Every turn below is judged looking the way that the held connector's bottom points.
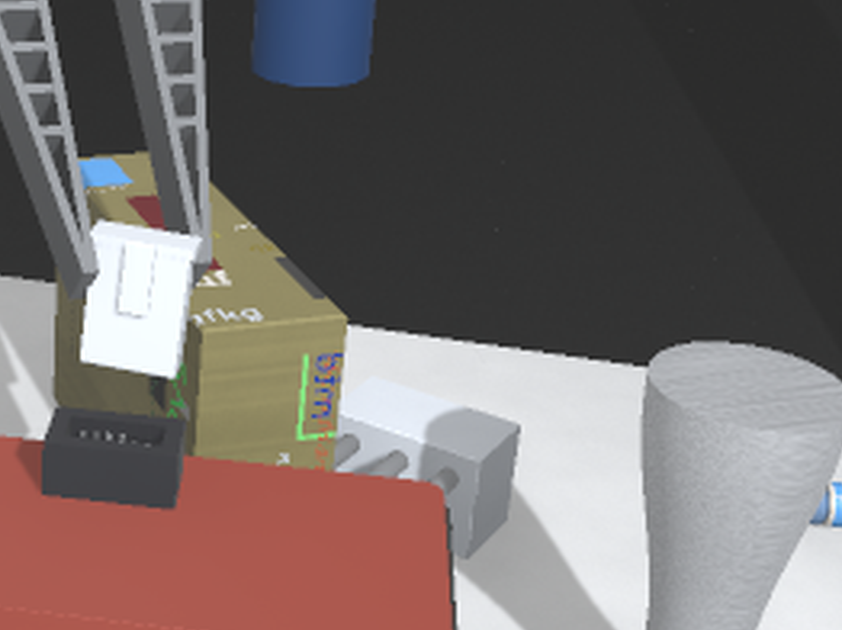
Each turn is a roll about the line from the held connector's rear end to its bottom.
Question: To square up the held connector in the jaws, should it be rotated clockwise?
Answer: No
